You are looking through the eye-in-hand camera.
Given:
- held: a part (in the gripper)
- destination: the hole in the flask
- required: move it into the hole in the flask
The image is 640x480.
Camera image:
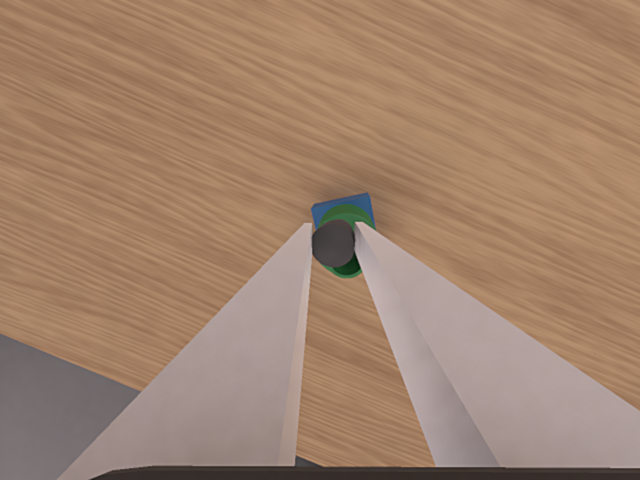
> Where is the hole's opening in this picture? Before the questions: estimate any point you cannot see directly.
(346, 260)
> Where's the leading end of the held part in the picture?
(339, 232)
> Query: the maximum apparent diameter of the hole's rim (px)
34
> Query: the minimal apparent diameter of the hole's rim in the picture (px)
31
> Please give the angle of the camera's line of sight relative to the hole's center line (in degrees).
23.0
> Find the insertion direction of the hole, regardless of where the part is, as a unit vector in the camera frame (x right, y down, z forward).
[0.11, -0.30, 0.95]
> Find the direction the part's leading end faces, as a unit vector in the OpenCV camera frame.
[0.24, -0.30, 0.92]
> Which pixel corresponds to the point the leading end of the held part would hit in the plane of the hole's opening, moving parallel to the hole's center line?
(339, 227)
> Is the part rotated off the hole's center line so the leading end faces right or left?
right
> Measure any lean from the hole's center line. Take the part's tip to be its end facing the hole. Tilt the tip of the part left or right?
Left
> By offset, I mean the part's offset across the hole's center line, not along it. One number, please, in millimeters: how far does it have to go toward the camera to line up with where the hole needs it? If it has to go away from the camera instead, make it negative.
-25.4 mm
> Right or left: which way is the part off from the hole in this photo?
It's off to the left.
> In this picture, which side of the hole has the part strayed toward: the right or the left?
It has strayed toward the left.
